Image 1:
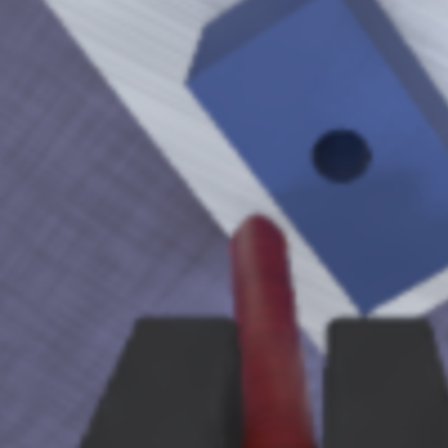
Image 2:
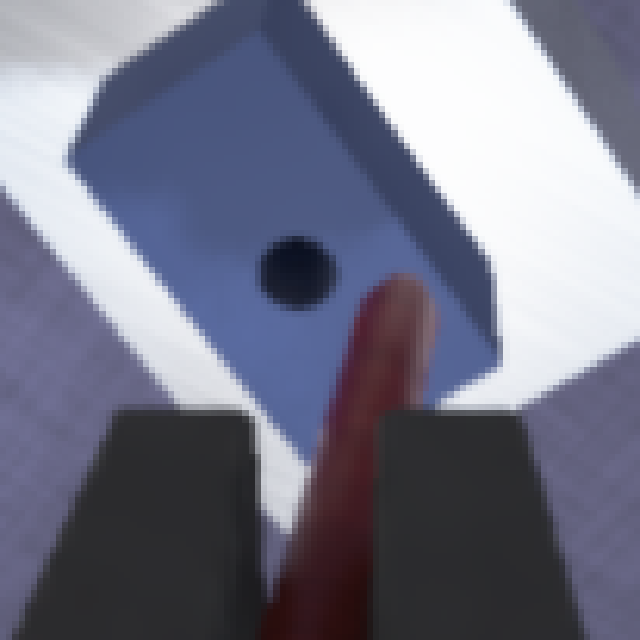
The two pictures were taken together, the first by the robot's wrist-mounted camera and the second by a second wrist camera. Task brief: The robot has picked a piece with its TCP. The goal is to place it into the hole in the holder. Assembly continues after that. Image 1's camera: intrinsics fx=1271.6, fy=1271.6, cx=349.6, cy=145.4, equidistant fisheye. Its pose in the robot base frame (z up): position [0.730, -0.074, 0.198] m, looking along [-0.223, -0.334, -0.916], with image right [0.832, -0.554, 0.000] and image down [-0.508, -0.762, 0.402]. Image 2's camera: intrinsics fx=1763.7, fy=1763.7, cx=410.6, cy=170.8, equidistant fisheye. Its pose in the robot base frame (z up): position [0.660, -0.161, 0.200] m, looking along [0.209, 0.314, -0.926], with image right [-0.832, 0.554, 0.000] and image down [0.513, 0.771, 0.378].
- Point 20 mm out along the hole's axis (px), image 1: (339, 248)
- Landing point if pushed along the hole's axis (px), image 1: (263, 184)
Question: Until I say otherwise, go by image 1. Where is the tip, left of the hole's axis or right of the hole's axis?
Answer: Left
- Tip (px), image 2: (403, 295)
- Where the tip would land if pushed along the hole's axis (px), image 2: (404, 235)
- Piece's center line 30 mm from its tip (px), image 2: (341, 534)
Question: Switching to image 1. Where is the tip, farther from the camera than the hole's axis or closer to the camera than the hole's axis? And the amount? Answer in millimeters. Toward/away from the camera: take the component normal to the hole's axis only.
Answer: Farther, 4 mm
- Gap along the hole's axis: 10 mm
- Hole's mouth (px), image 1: (341, 156)
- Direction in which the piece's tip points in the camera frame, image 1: [-0.11, -0.40, 0.91]
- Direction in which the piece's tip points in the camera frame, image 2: [0.11, -0.38, 0.92]
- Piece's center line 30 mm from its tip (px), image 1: (275, 408)
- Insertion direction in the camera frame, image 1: [0.00, -0.40, 0.92]
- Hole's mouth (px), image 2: (297, 273)
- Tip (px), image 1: (256, 229)
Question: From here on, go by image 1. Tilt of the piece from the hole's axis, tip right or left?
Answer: Left
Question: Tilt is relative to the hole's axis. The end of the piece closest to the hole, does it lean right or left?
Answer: It leans left.
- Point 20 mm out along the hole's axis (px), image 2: (279, 404)
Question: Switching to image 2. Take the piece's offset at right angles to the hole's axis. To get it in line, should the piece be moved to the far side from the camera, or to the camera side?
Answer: To the far side from the camera, 4 mm.
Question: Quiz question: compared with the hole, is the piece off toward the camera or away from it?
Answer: Toward it
